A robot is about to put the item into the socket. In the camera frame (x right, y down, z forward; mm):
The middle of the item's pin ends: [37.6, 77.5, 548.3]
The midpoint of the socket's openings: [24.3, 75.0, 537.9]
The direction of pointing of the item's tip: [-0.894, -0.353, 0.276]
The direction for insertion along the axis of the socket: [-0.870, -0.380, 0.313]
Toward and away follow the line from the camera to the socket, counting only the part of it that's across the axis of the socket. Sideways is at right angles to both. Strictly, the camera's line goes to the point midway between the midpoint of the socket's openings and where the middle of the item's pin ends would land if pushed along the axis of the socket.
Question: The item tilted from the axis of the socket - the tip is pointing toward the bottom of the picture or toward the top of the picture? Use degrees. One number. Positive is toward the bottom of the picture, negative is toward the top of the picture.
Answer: 2.1
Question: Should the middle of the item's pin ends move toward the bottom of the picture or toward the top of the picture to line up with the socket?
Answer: down
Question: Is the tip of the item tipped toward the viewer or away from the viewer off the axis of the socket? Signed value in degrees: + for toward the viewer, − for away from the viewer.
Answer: 2.0
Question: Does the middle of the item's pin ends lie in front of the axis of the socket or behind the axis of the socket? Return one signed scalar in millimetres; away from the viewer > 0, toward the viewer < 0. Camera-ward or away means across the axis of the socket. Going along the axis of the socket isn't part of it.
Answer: 13.6
